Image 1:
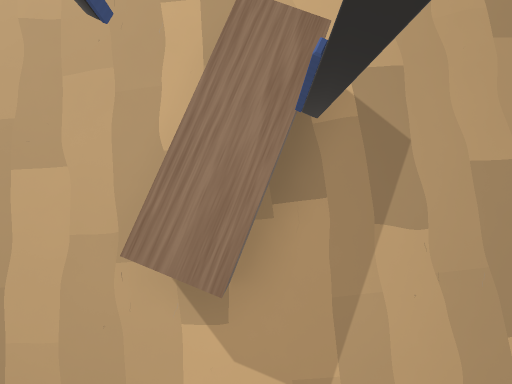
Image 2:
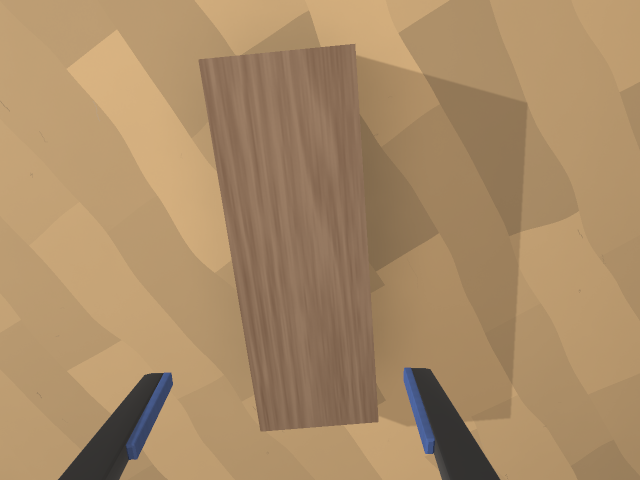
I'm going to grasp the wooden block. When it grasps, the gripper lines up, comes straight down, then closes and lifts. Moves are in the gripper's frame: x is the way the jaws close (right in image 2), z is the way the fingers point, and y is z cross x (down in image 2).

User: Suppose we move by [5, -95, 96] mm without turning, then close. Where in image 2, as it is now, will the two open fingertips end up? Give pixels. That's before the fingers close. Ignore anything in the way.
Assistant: [226, 53] and [384, 51]

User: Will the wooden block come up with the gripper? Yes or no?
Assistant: No

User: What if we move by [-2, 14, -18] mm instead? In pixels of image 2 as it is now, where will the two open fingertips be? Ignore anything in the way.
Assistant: [150, 463] and [404, 458]

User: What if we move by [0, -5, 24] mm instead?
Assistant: [191, 323] and [391, 319]

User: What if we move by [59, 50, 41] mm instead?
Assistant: [359, 416] and [522, 413]
